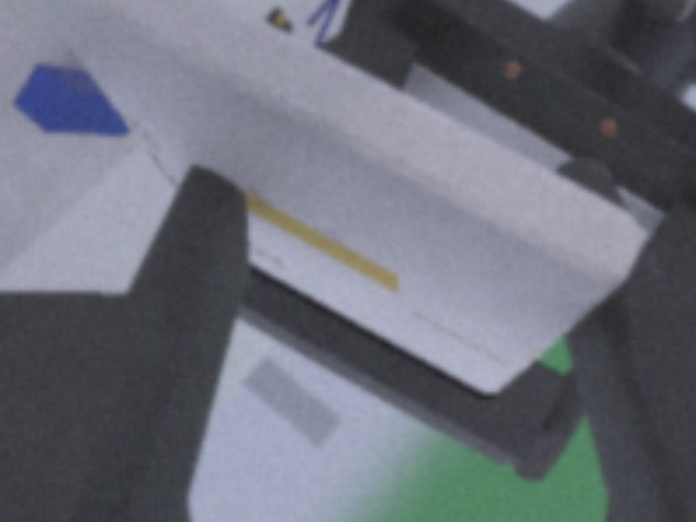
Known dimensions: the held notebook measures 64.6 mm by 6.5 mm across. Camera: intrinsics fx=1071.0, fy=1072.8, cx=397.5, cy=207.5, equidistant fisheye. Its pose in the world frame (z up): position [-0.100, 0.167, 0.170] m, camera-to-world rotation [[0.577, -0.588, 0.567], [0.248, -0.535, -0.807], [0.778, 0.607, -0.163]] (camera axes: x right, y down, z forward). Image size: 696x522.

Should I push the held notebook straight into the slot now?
Yes. It's lined up and straight, so push it straight in.

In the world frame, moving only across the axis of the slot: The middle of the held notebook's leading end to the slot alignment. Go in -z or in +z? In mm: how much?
0 mm

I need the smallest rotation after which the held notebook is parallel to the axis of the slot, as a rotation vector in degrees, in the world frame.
[0, 0, 0]

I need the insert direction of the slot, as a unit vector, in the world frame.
[0.40, -0.91, -0.01]

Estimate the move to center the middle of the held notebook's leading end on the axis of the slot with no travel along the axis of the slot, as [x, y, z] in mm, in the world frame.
[0.1, 0.0, 0.3]

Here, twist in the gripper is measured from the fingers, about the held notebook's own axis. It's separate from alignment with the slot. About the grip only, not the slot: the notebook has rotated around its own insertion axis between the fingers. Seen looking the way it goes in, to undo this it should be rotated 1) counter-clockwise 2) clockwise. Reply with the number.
1
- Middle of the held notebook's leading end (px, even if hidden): [355, 302]
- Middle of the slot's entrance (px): [358, 311]
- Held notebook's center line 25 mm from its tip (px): [349, 279]
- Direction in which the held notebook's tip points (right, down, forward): [0.00, 0.25, 0.97]
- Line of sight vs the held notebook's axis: 10 degrees
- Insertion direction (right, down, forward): [0.00, 0.25, 0.97]

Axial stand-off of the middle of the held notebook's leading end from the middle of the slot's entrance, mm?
Unclear when looking along the axis: about 8 to 31 mm. A look from the side would settle it.
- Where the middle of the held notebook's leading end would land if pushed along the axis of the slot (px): [357, 311]
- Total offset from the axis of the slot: 0 mm
